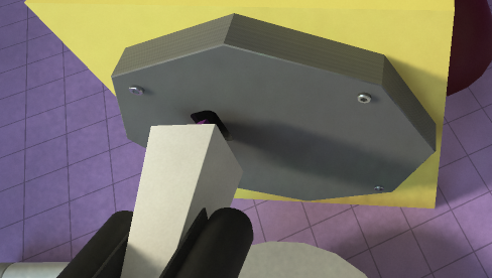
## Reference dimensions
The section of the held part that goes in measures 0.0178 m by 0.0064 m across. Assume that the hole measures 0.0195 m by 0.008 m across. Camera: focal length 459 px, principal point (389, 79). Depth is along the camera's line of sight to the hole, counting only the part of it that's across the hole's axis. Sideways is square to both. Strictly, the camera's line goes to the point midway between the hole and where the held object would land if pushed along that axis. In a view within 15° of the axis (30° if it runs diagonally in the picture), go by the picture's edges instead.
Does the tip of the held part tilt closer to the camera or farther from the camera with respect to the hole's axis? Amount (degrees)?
Farther, 7 degrees
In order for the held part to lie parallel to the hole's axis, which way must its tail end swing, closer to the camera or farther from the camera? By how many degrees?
Farther, 7 degrees
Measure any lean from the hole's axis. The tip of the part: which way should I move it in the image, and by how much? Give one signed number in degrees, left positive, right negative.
-2°
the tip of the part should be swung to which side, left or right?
right
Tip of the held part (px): (207, 128)
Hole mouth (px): (211, 126)
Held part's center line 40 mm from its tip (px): (172, 246)
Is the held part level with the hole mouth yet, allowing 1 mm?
Yes
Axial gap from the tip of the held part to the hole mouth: 0.8 mm
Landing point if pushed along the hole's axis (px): (207, 126)
